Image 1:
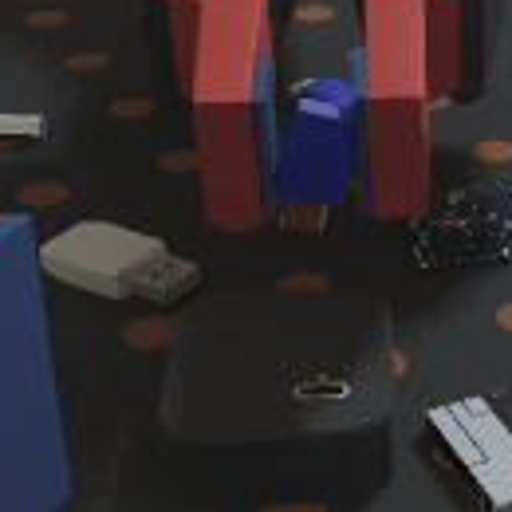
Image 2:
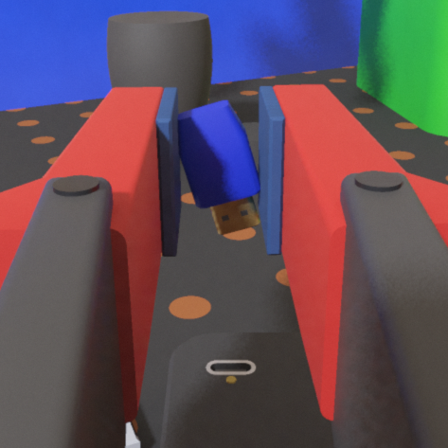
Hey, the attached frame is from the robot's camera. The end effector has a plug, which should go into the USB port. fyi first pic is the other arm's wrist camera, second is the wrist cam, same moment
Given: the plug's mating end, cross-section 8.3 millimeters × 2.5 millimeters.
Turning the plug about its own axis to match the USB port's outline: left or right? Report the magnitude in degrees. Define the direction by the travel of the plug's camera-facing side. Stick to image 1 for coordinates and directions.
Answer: Left, 1°

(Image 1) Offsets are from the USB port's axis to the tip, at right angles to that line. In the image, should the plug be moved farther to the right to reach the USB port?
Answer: Yes

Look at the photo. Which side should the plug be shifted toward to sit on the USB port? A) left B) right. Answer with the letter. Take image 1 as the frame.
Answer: B

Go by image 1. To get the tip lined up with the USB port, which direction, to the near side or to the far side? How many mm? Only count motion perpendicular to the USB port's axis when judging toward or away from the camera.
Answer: Near side, 3.5 mm

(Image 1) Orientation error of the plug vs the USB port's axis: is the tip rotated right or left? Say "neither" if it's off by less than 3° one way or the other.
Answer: Left

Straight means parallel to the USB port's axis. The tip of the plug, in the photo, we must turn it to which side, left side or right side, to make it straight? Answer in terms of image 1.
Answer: right
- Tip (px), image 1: (299, 227)
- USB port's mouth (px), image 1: (322, 391)
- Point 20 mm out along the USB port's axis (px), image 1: (314, 304)
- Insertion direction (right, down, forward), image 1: [-0.03, 0.80, 0.60]
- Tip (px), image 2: (239, 228)
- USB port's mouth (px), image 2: (230, 367)
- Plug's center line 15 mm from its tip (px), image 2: (217, 156)
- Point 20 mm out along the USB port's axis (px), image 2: (230, 285)
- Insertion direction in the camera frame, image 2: [0.01, 0.93, 0.36]
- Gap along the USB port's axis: 34.5 mm
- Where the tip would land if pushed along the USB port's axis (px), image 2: (239, 377)
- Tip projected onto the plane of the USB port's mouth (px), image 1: (313, 381)

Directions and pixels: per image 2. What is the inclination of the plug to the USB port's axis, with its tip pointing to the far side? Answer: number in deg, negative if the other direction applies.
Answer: 0
